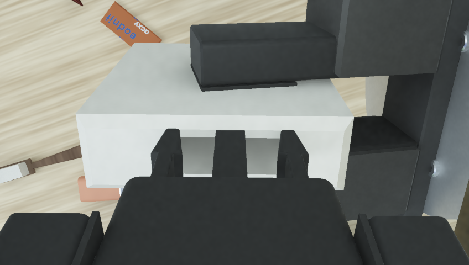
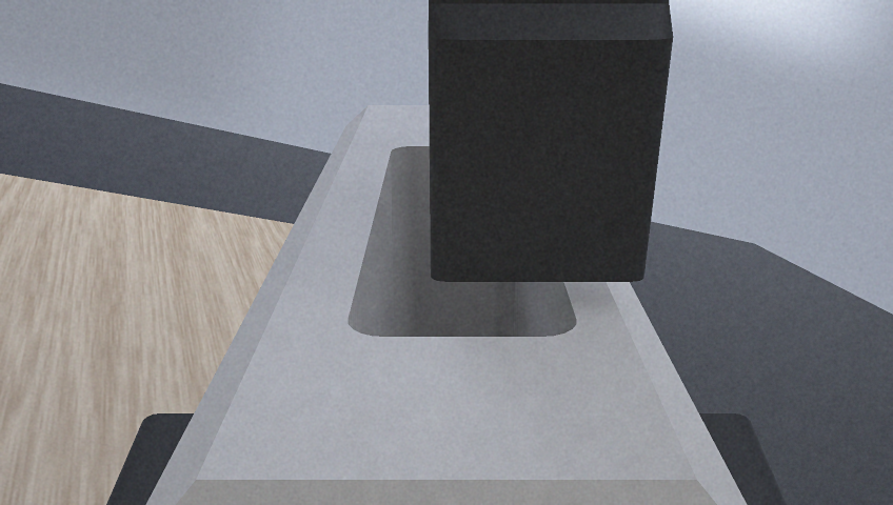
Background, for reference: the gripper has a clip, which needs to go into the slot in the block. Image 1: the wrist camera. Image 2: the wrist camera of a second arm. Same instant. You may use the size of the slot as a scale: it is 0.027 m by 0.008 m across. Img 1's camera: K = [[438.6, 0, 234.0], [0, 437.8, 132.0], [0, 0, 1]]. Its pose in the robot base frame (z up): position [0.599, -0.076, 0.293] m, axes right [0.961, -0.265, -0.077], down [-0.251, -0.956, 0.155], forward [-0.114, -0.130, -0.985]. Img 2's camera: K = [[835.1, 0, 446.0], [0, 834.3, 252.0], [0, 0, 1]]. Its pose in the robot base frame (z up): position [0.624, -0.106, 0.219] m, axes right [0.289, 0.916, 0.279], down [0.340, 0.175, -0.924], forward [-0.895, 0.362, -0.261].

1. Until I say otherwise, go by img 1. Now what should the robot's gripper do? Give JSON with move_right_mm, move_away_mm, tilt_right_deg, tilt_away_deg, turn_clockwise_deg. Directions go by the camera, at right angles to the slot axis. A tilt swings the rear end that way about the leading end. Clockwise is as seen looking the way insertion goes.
{"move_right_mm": 0.0, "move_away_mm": 2.6, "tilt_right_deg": 0, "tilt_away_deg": 0, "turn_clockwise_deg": 0}
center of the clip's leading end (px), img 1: x=230, y=147
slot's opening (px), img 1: x=230, y=156
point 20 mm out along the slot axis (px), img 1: x=229, y=219
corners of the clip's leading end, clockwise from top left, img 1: x=165, y=128, x=295, y=129, x=292, y=165, x=167, y=164
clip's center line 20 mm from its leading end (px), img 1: x=229, y=209
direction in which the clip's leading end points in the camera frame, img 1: [0.00, -0.43, 0.90]
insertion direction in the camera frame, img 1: [0.00, -0.43, 0.90]
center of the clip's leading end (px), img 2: x=513, y=185
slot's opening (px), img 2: x=457, y=211
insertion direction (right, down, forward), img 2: [0.00, 0.93, 0.36]
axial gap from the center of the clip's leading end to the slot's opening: 1.3 mm
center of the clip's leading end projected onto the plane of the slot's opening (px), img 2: x=512, y=211
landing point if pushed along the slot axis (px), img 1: x=230, y=144
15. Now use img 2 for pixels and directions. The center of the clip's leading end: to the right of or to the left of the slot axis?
right
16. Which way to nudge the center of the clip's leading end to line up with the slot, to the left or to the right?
left
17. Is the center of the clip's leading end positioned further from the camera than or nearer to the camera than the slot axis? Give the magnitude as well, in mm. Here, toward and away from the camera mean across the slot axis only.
further, 0.2 mm
